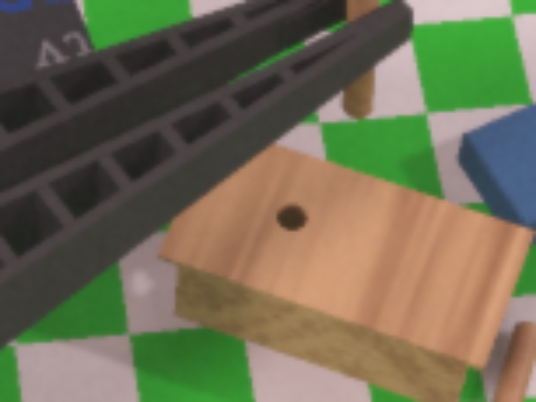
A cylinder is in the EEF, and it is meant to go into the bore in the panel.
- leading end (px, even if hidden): (357, 109)
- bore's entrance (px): (292, 217)
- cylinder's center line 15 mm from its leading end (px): (360, 58)
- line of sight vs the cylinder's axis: 38°
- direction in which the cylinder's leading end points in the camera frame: [0.02, 0.59, 0.80]
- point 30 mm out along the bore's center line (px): (303, 133)
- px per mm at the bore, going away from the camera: 4.4
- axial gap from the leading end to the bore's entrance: 30 mm
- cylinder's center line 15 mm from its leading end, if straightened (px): (365, 63)
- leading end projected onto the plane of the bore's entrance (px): (343, 192)
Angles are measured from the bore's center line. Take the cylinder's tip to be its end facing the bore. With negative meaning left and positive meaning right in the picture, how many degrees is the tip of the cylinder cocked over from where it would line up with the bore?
4°
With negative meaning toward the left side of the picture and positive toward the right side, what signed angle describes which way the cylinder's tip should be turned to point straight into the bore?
-4°
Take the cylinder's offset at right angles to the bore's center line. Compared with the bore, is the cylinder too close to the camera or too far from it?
Too far
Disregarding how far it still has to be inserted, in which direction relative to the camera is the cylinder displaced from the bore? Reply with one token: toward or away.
away
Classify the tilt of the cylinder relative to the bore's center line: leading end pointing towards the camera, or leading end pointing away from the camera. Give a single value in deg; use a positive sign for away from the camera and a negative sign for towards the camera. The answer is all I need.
-4
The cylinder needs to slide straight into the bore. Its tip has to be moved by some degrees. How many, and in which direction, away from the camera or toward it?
4 degrees, away from the camera.
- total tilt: 6°
